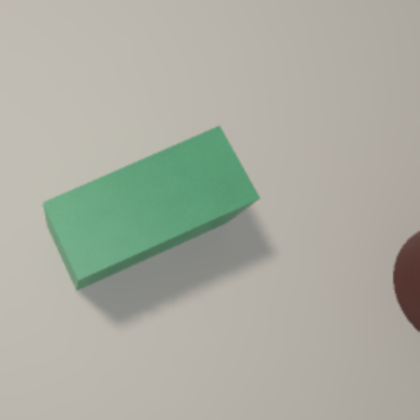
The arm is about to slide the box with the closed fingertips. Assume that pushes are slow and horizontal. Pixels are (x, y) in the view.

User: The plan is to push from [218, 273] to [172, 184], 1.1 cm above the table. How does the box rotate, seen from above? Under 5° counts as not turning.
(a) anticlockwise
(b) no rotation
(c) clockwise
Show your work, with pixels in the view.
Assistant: In the view, it goes mostly up.
The center of mass is at [143, 213]. Projected to the push's height, it's at [140, 218].
The push's line passes right of the center of mass.
Pushing up, right of the center of mass, turns it counterclockwise.
Answer: a
